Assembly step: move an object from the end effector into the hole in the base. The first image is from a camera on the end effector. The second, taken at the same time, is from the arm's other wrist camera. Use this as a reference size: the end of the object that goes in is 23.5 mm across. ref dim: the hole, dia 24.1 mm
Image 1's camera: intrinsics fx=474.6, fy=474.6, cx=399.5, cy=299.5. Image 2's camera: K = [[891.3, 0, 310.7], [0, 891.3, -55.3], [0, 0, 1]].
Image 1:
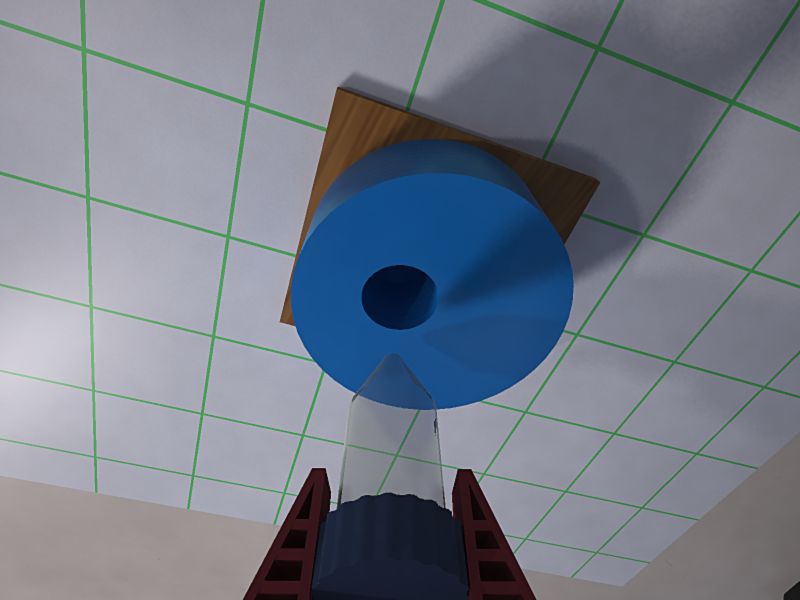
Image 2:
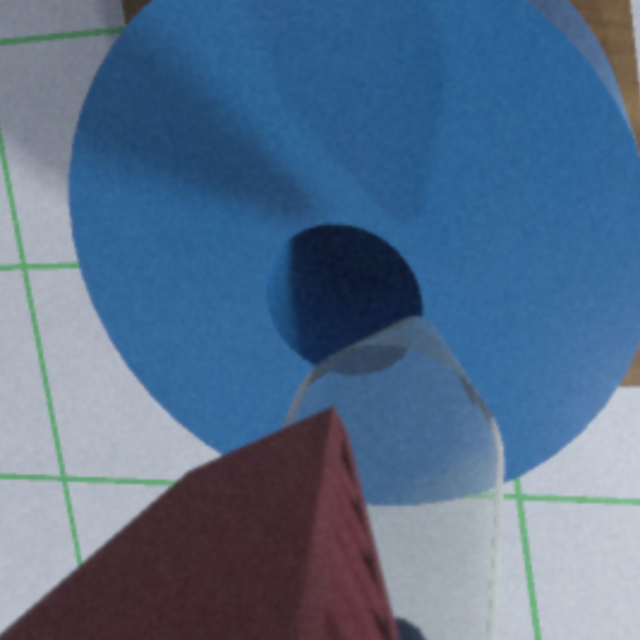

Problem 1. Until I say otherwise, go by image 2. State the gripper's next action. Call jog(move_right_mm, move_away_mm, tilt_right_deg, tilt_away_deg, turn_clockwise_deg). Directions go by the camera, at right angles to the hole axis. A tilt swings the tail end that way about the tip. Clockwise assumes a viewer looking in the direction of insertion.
jog(-11.4, 7.5, 0, 0, 0)

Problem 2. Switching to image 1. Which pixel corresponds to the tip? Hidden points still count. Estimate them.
(393, 360)

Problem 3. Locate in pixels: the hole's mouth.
(399, 298)

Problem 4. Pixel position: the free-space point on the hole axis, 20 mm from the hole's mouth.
(400, 338)

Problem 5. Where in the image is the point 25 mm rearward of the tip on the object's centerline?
(392, 424)

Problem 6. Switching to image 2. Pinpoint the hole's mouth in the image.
(342, 300)

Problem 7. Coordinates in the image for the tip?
(417, 337)

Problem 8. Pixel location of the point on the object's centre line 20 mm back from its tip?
(394, 439)

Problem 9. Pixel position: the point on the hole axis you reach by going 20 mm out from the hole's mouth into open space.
(310, 380)

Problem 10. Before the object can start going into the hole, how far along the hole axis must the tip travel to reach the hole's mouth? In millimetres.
13.8 mm

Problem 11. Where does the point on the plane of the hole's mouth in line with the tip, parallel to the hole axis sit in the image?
(429, 284)

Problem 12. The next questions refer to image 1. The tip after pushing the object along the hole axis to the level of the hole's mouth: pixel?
(393, 333)

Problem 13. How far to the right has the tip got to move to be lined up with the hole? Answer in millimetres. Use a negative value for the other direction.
2.1

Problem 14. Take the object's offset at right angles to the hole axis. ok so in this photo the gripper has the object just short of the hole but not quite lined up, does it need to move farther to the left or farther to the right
farther to the right

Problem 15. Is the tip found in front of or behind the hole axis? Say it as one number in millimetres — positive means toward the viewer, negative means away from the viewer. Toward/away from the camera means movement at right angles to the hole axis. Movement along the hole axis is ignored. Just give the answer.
-13.4

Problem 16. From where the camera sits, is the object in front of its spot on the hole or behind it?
behind
